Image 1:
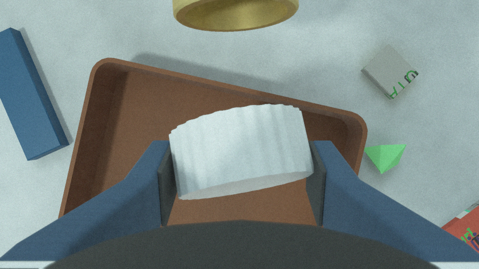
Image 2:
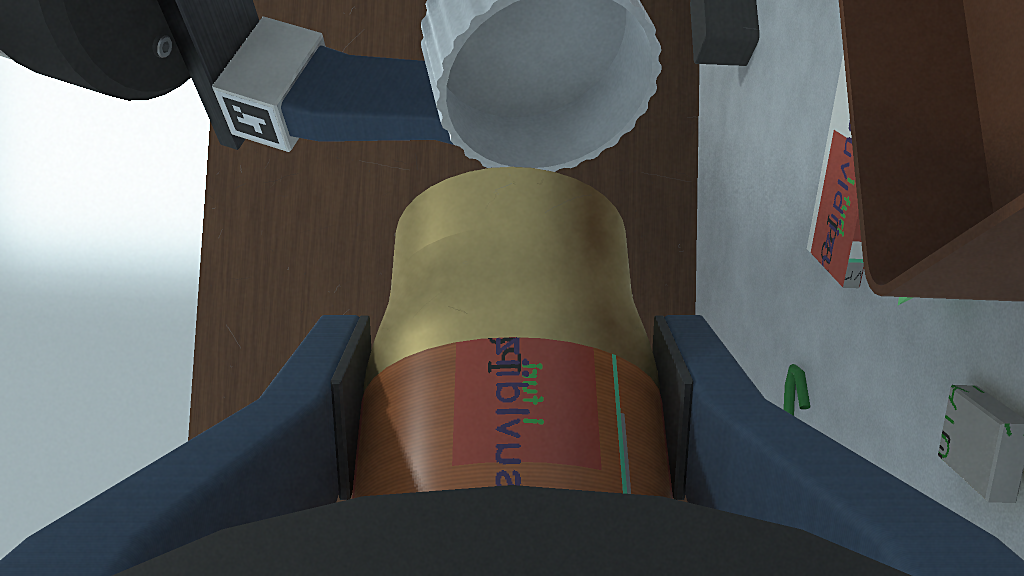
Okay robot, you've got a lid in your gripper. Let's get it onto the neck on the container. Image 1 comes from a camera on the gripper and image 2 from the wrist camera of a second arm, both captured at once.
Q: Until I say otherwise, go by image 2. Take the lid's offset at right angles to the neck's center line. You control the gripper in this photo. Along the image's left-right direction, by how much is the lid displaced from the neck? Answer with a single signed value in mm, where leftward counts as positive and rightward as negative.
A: -8 mm

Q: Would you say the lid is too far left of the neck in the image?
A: No

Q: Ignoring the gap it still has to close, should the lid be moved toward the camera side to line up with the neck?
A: No

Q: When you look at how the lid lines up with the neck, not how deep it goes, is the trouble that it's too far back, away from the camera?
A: No

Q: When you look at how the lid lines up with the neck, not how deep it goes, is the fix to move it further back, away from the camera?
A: Yes

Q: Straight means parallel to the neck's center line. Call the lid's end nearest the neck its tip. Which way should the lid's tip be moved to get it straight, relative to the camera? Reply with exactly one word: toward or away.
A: away

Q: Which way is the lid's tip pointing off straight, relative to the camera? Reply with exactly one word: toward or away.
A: toward

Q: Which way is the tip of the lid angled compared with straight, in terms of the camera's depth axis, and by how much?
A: Toward the camera, 6°

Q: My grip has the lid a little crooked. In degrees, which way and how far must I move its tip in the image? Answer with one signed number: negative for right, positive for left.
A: 12°

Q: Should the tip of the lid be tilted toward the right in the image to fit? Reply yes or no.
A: no

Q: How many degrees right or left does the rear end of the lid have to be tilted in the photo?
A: 12° right.
